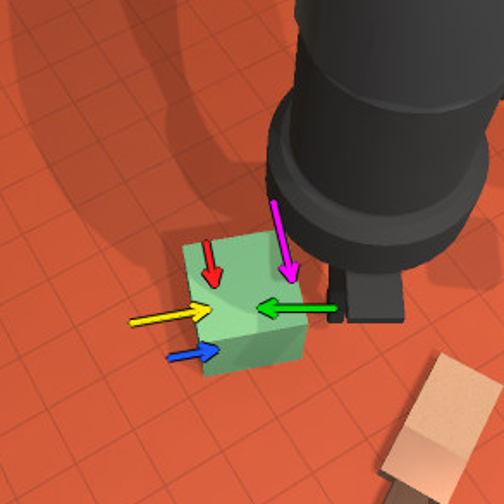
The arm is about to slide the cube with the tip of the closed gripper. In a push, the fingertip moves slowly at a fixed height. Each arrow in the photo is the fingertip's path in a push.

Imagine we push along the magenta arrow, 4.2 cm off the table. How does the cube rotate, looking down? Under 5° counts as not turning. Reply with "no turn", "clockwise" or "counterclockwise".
clockwise
